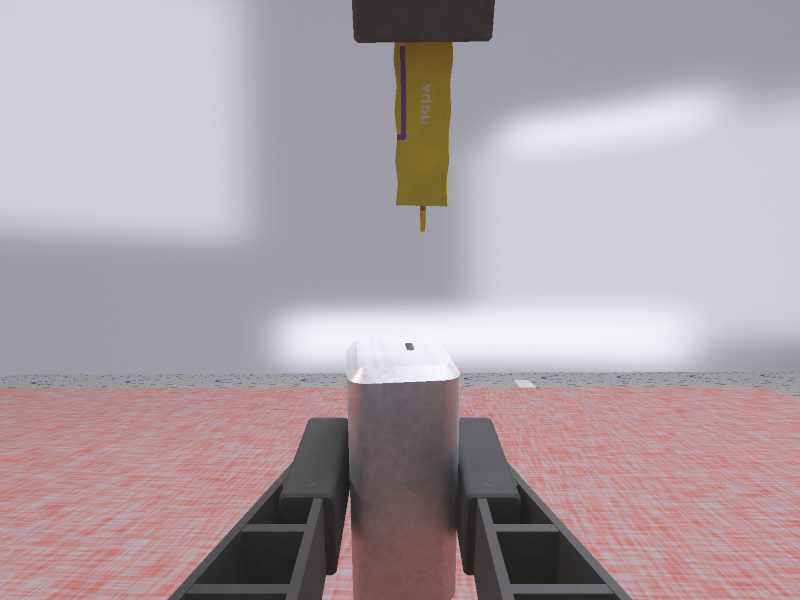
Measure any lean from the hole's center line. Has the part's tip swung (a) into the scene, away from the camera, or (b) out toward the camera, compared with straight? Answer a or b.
a
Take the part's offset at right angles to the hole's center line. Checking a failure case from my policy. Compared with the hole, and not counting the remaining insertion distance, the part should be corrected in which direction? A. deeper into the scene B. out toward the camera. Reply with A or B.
A
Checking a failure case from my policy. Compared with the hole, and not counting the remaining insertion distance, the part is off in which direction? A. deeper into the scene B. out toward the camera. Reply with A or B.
B
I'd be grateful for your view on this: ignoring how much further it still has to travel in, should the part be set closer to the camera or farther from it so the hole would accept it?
farther
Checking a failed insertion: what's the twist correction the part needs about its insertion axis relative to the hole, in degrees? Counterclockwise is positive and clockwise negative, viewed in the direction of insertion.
12°
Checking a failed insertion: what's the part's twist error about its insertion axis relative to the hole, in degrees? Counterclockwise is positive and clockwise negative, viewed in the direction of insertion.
-12°
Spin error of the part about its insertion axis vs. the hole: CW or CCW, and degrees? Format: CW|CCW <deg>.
CW 12
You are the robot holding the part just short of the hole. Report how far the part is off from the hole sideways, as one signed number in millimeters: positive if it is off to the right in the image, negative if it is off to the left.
+3 mm
